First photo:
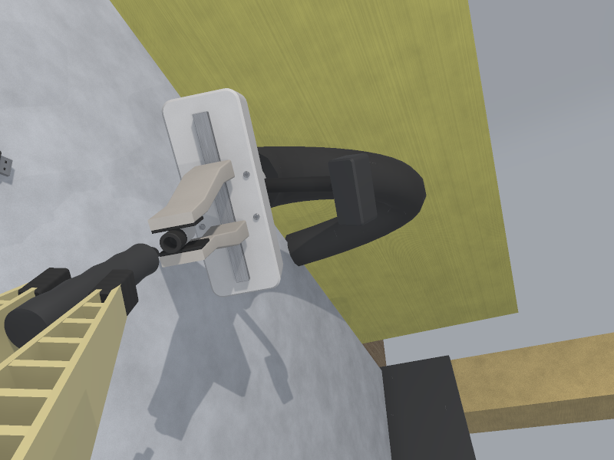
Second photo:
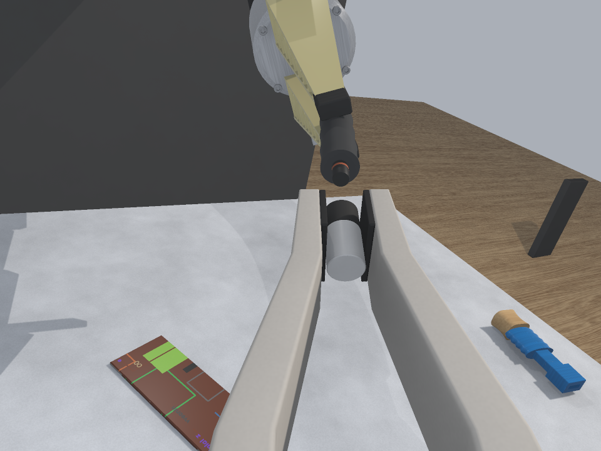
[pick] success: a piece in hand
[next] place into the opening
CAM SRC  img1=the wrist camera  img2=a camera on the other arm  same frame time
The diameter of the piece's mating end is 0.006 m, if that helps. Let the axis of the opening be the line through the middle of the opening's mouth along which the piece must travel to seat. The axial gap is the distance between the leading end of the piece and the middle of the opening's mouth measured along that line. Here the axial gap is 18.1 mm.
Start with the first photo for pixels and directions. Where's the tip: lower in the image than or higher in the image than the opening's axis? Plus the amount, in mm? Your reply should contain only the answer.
higher, 1.2 mm
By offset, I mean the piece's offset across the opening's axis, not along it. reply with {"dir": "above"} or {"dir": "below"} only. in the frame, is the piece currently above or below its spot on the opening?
{"dir": "above"}
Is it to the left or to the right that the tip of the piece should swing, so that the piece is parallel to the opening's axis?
left
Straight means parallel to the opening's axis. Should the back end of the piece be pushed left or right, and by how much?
Right, 6°
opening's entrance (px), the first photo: (170,243)
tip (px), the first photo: (153,253)
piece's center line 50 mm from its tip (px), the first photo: (71,303)
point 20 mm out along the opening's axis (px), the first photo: (153,257)
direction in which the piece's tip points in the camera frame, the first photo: [0.10, -0.25, 0.96]
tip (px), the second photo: (340,179)
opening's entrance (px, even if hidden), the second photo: (340,212)
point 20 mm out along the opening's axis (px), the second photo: (336,175)
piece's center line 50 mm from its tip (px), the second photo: (336,119)
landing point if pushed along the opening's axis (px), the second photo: (344,213)
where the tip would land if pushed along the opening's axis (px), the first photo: (168,241)
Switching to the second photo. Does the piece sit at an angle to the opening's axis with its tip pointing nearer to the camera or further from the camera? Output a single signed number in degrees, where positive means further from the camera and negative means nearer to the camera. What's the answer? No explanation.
-6
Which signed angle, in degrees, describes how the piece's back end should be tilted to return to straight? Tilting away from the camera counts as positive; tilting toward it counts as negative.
-6°
